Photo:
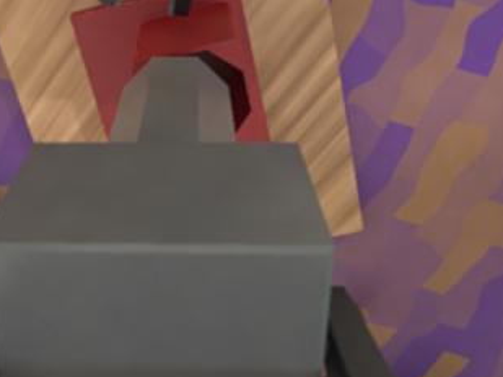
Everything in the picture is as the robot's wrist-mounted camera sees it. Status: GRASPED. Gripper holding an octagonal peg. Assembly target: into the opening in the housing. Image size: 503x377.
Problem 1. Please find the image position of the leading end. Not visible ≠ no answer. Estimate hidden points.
[175, 107]
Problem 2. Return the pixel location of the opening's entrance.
[197, 102]
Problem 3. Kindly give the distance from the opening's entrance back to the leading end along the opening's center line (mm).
5.0 mm
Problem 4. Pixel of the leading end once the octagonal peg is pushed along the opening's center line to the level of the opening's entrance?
[175, 102]
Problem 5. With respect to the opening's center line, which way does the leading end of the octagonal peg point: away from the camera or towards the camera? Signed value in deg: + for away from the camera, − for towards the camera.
+1
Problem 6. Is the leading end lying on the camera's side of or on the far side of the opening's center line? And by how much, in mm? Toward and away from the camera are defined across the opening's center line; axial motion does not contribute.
camera's side, 0.5 mm
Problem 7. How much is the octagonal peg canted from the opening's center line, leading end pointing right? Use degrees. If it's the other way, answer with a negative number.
+1
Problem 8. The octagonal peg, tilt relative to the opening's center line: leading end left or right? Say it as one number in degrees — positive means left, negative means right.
-1
